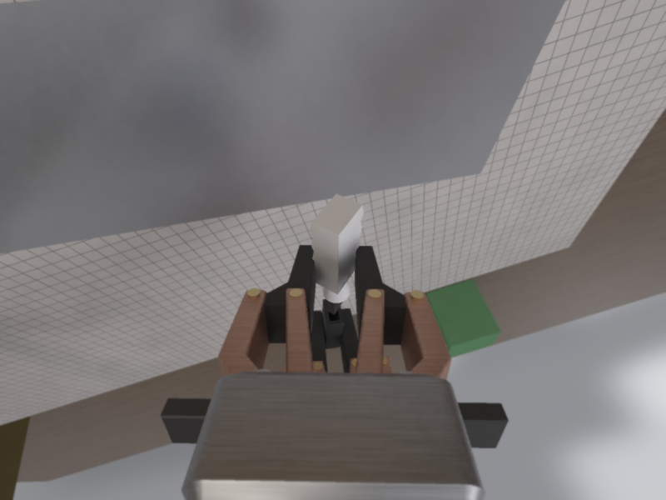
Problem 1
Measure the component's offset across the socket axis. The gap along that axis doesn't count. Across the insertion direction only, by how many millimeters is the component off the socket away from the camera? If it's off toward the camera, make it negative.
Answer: -2 mm
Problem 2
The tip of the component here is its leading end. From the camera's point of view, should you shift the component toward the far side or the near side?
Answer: The far side
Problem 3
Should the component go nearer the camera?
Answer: No
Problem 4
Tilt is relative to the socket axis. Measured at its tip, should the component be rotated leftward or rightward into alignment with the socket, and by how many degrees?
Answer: Leftward, 3°
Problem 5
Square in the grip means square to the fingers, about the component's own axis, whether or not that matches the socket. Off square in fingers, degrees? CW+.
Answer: +31°
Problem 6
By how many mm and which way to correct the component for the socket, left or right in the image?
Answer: 1 mm left
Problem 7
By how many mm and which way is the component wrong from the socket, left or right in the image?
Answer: 1 mm right
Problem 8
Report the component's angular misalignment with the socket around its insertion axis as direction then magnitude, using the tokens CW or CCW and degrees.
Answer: CW 40
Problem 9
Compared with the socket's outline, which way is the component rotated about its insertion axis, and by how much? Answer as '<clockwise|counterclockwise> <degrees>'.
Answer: clockwise 40
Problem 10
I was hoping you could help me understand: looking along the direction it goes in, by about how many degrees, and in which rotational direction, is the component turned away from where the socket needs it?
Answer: 40° clockwise
